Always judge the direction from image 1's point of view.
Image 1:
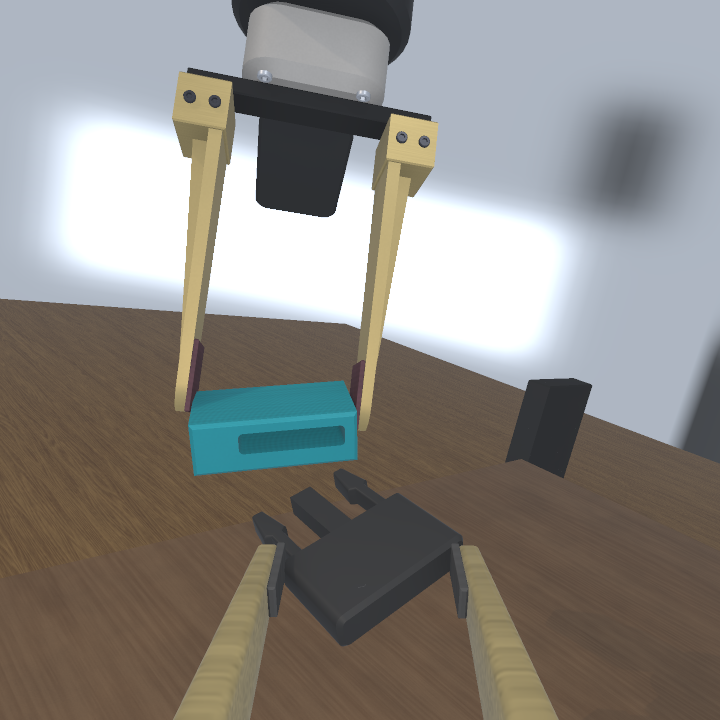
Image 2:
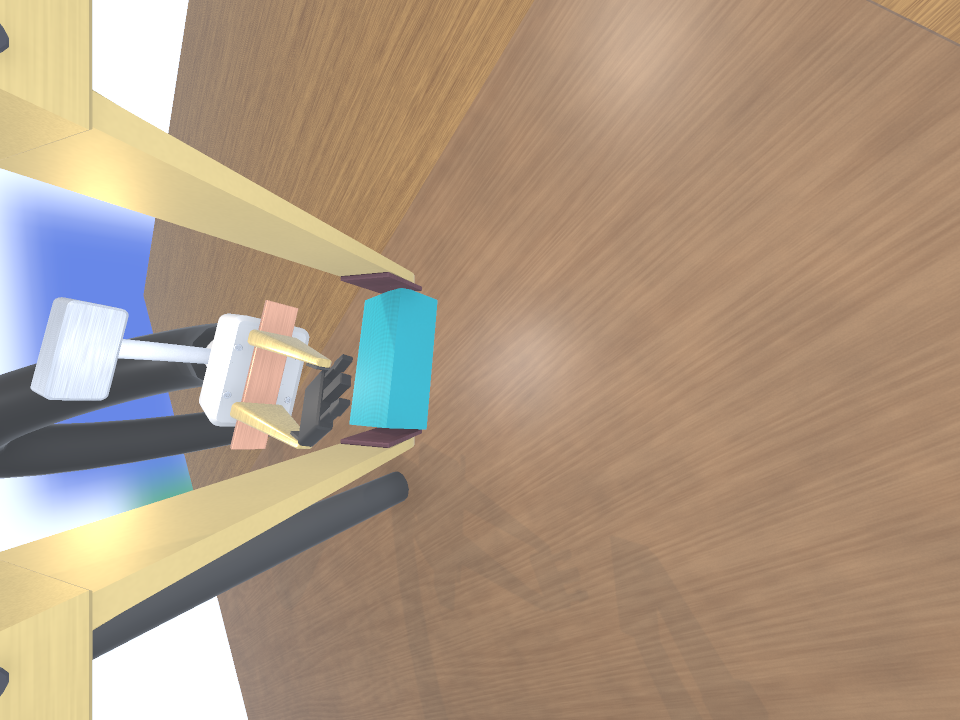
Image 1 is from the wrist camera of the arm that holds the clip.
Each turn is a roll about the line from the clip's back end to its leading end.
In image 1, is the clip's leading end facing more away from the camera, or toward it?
Away
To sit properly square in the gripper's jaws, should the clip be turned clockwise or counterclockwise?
Clockwise
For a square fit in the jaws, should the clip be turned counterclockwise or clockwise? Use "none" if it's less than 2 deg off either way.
Clockwise
